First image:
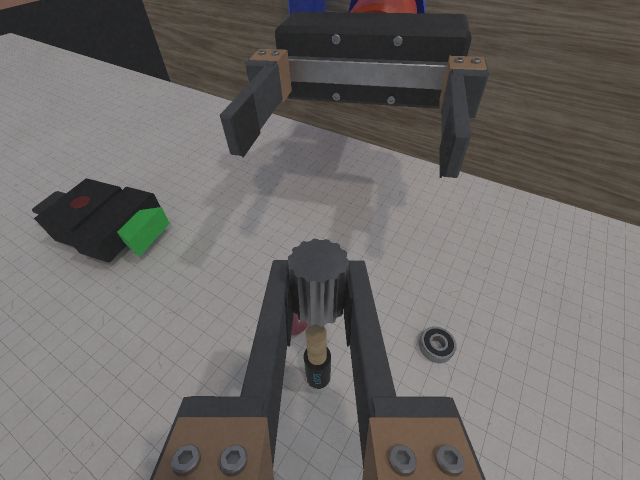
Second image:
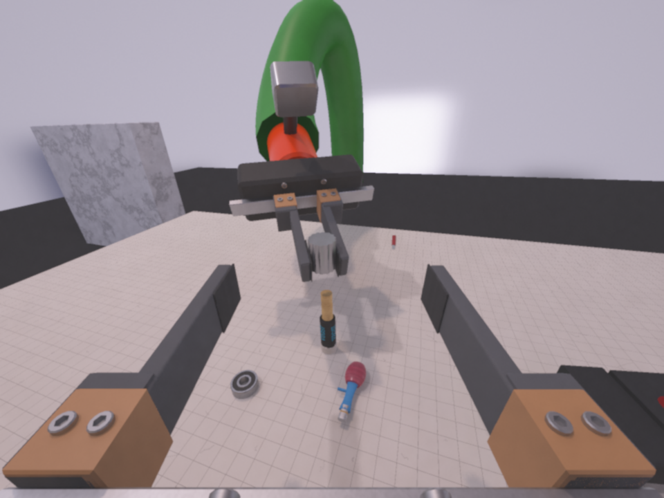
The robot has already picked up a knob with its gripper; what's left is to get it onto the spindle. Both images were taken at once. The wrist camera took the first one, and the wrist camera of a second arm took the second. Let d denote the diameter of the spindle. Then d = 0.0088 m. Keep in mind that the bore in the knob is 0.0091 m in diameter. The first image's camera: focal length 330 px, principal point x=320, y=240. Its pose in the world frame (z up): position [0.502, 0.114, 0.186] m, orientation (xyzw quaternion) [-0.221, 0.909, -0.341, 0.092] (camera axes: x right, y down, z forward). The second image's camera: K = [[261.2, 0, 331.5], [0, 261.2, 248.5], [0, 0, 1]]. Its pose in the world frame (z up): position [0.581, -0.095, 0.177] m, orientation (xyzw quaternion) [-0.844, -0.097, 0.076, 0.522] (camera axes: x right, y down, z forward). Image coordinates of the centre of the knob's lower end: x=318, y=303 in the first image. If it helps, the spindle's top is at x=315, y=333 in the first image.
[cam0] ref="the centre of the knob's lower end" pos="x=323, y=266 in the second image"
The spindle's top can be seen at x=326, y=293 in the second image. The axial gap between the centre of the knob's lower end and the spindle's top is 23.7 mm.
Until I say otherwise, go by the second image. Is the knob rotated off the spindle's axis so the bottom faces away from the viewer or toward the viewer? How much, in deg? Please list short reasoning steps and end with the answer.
Bottom at x=323, y=266
20 mm back along its center line: x=322, y=242
If it were straight, that would be at x=321, y=241
The difference has a component of 1.2 px toward the viewer
At about 0.61 px/mm, that's 1.2 / 0.61 = 2.0 mm
Its rear end leans asin(2.0 / 20) = 6° that way, so its bottom points away from the viewer
Answer: away, 6°

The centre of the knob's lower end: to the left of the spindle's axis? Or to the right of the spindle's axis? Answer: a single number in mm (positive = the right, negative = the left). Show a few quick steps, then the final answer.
Bottom at x=323, y=266, spindle at x=326, y=293
Gap along the axis ≈ 23.7 mm
Pushed straight on, it lands at x=324, y=293
Its miss has a component of 2.1 px to the left
Scale that way ≈ 1.31 px/mm
Offset = 2.1 / 1.31 = 1.6 mm
Answer: -1.6
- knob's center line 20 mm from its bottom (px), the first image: x=318, y=265
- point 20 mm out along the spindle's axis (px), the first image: x=314, y=308
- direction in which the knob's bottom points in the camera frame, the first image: [0.00, 0.73, 0.68]
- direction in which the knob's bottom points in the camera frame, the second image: [0.02, 0.85, 0.53]
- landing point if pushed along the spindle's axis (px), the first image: x=319, y=333
